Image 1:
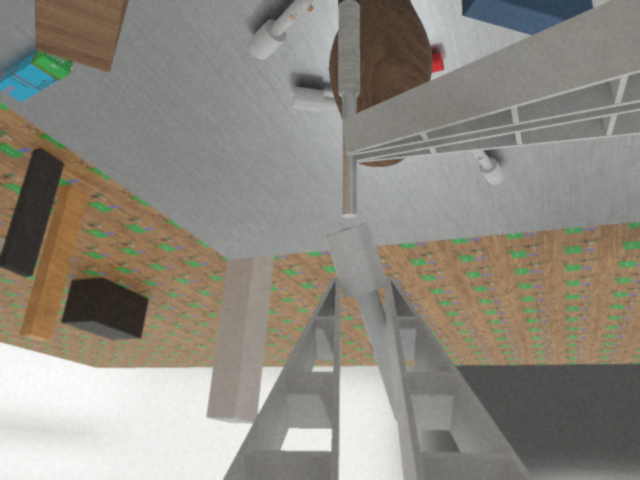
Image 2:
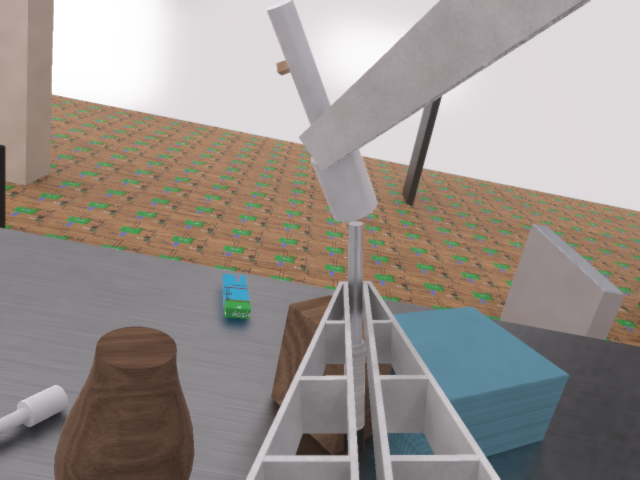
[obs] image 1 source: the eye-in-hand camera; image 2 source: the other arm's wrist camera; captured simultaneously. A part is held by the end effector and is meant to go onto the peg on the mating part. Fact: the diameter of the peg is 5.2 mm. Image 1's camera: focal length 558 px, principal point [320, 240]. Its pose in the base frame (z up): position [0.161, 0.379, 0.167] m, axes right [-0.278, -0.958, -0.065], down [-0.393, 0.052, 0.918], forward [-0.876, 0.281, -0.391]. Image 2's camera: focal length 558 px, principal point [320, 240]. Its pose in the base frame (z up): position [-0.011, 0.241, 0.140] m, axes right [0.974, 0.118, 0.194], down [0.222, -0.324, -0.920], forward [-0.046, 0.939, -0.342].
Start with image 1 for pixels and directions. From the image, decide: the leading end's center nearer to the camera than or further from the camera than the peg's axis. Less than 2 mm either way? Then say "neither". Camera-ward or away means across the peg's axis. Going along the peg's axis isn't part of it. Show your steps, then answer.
Image 1: leading end at [346, 228], peg at [349, 215]
Image 2: leading end at [355, 209], peg at [355, 223]
Let g be the gap along the axis, d the offset away from image 1's camera, and s the offset to the right in image 1
s ≈ -1.3 mm
In image 1 it looks 4.5 mm out along the axis: 0.97 g + 0.24 d = 4.5
In image 2 it looks -0.2 mm across the axis (right is positive): -0.96 d - 0.29 s = -0.2
Solving: g = 4.5 mm, d = 0.6 mm
Final answer: neither
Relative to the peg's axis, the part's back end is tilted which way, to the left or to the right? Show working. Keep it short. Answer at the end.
Leading end at [346, 228]
50 mm back along its center line: [388, 363]
If it were straight, that would be at [346, 375]
The difference has a component of 43.6 px to the right
At about 2.93 px/mm, that's 43.6 / 2.93 = 14.9 mm
Its back end leans asin(14.9 / 50) = 17° that way, so its leading end points to the left
Final answer: right
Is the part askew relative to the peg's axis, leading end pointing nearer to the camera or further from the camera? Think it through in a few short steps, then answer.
If it were straight, the part would be seen about 77° from end-on
It's seen about 92° from end-on
Its back end leans 92 - 77 = 15° further from the camera, so its leading end points nearer to the camera
Final answer: nearer
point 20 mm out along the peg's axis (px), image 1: [350, 272]
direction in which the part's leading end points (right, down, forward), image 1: [-0.30, -0.95, -0.03]
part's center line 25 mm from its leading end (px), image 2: [331, 144]
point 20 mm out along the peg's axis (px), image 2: [356, 165]
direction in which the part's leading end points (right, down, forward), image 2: [0.34, 0.81, 0.48]
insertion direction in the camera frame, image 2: [0.01, 0.95, 0.33]
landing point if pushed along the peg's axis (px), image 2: [355, 222]
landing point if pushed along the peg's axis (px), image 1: [346, 216]
